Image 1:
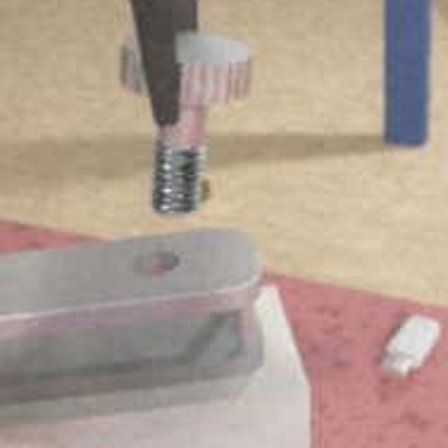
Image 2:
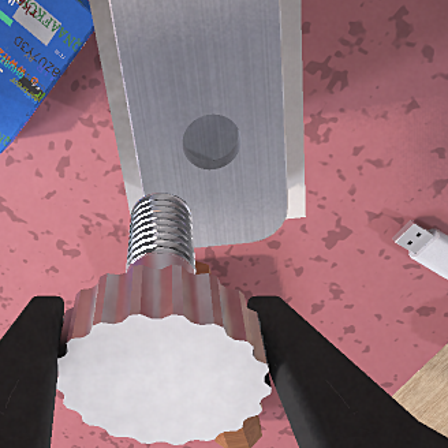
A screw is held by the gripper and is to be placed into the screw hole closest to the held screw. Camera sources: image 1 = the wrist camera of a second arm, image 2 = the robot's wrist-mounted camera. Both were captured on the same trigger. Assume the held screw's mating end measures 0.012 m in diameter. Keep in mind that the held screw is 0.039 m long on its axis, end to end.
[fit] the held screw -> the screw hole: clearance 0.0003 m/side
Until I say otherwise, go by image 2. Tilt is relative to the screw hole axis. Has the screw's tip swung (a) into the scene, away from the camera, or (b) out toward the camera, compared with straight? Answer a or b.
b
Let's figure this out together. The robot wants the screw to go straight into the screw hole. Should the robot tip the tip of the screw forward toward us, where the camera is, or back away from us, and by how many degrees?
Back away from us, 10 degrees.
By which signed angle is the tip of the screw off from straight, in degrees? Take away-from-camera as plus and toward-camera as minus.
-10°
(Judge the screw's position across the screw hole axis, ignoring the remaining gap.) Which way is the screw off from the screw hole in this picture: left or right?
left
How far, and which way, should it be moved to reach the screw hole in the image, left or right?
10.4 mm right
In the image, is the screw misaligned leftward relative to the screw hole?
Yes
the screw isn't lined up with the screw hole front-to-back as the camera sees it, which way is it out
back, away from the camera
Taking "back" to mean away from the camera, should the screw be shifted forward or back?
forward
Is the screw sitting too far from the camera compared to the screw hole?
Yes
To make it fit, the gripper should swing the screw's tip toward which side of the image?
Right
